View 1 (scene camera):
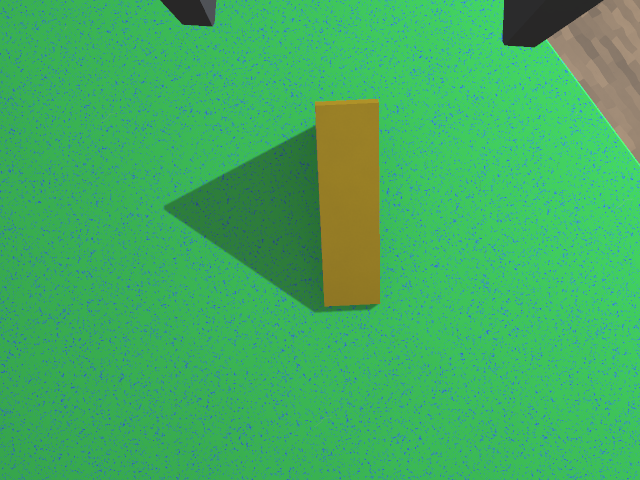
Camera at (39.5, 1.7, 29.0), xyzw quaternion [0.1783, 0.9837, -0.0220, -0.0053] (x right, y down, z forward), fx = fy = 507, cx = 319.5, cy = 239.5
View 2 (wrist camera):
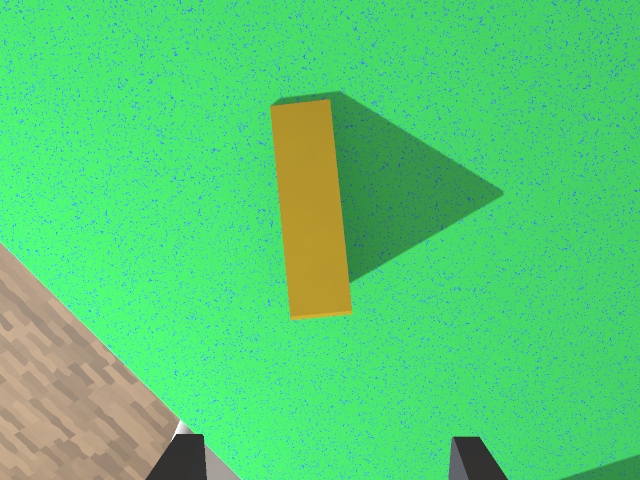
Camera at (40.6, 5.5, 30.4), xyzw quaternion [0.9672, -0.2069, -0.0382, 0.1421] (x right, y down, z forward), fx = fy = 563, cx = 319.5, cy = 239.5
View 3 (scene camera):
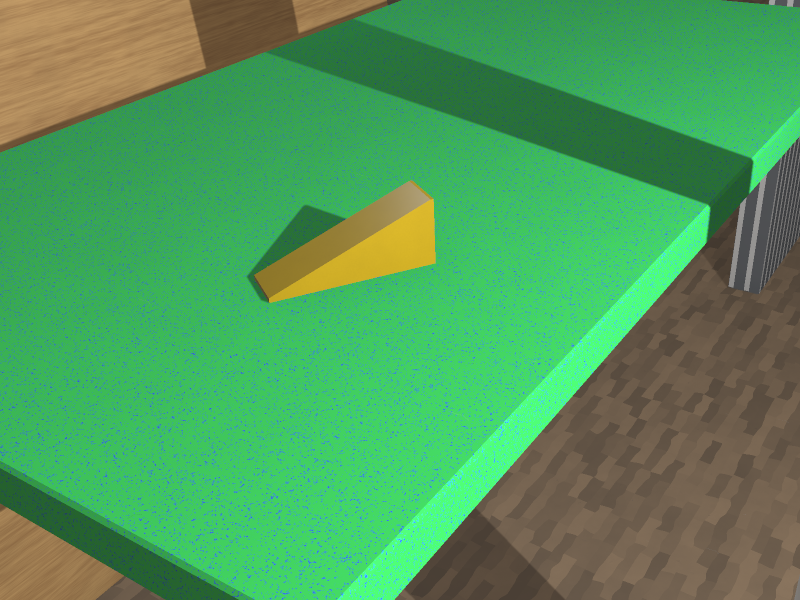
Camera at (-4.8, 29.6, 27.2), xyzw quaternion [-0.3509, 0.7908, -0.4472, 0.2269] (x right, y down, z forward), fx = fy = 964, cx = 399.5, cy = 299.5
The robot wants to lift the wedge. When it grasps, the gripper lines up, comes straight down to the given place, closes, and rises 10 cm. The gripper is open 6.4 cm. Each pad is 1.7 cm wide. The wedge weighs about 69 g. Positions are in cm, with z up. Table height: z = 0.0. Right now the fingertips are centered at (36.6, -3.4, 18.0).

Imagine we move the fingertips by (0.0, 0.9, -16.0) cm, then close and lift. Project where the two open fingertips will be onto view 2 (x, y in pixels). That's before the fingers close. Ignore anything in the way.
(261, 244) and (381, 245)

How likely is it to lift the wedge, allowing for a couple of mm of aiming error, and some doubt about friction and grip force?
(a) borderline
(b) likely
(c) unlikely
b

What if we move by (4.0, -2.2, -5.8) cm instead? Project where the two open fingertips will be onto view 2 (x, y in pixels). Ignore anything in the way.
(365, 362) and (543, 363)

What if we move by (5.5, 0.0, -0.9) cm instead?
(395, 364) and (638, 366)
